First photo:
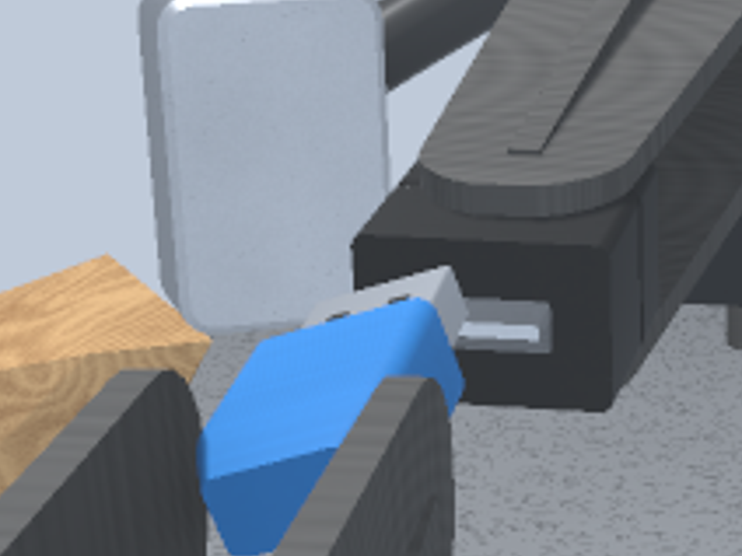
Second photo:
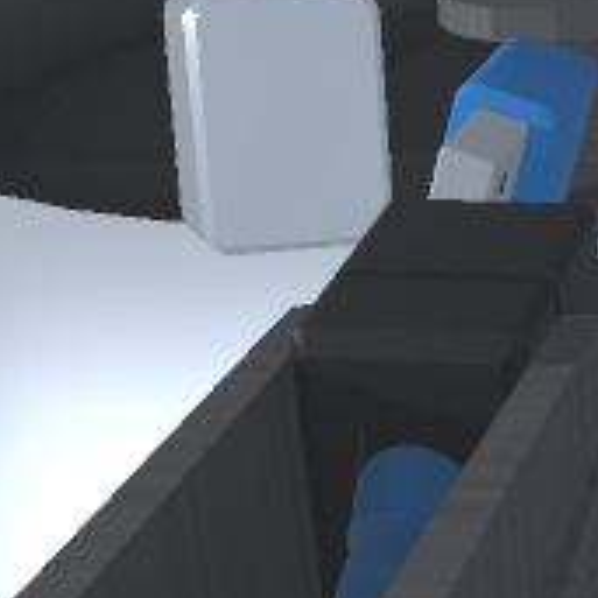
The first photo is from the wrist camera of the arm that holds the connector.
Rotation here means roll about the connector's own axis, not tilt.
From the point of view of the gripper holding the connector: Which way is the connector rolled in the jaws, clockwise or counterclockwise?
Counterclockwise
